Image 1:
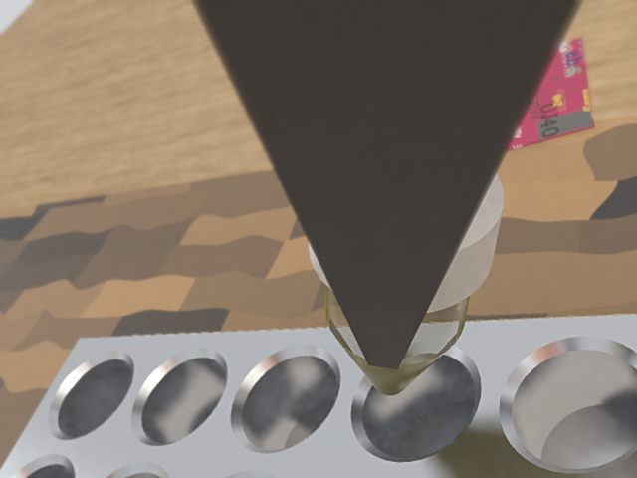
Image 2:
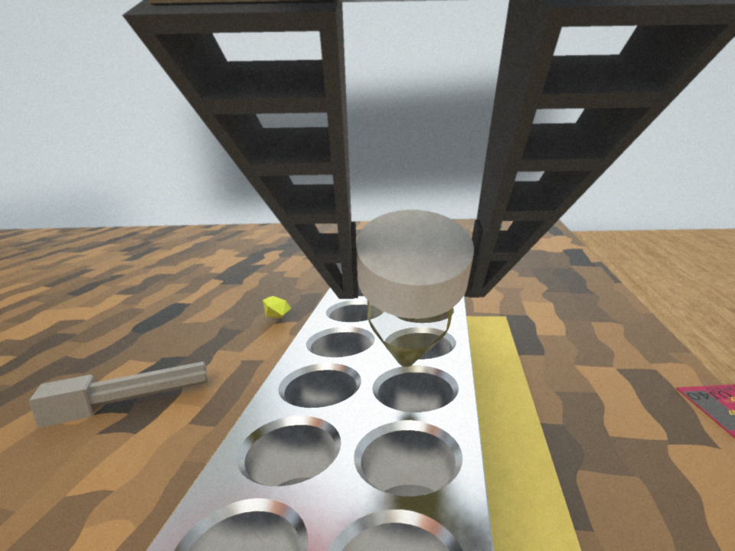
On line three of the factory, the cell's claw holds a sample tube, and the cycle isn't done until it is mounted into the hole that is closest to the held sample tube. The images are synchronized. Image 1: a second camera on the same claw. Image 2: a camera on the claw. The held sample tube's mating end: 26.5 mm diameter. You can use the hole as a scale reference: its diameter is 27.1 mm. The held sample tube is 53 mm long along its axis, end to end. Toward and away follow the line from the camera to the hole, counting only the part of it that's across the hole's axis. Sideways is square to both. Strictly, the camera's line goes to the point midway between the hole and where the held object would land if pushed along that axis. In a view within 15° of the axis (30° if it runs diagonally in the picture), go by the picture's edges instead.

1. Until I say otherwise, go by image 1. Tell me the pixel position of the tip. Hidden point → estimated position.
(389, 382)
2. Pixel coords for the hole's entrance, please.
(413, 398)
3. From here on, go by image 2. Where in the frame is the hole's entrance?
(415, 386)
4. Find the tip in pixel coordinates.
(405, 359)
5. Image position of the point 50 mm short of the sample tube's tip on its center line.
(413, 253)
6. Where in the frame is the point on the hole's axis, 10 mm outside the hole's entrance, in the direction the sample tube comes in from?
(414, 361)
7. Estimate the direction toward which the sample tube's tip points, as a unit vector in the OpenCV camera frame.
[0.01, 0.72, 0.69]
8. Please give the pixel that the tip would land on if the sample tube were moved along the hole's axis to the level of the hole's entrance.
(406, 385)
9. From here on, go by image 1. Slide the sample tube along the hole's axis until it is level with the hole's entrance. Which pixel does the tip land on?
(409, 409)
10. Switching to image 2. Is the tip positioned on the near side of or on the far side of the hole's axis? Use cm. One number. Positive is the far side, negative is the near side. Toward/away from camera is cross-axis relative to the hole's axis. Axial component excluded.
0.07
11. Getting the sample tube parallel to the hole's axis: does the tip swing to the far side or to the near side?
Near side
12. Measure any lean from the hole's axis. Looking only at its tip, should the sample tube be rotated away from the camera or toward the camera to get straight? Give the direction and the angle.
Toward the camera, 26°
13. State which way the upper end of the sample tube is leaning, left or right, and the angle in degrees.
Right, 4 degrees
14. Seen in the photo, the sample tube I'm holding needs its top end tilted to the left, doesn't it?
Yes
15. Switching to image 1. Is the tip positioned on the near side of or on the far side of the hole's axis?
Near side
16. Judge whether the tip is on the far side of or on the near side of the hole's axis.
Near side
